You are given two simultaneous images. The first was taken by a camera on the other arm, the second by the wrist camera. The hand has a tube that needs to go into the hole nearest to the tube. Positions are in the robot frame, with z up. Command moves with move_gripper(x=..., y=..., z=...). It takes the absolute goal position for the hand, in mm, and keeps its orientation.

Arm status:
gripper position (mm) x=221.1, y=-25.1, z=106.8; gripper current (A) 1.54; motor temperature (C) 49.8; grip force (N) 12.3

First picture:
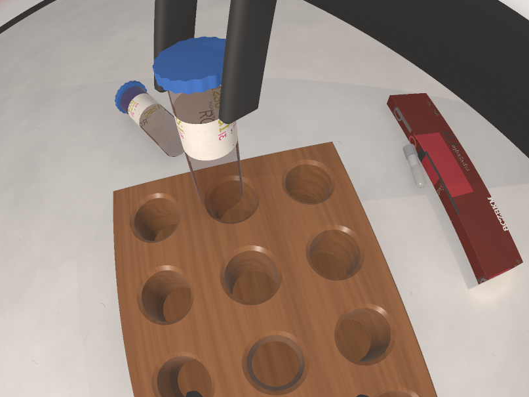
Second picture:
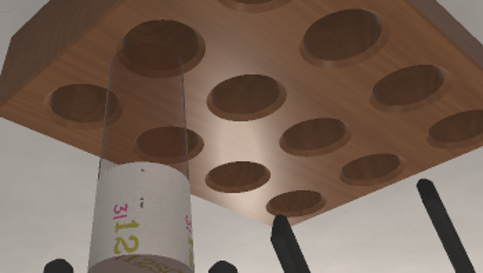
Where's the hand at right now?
x=221.1, y=-25.1, z=106.8

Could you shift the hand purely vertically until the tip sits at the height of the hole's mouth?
move_gripper(x=221.1, y=-25.1, z=102.2)
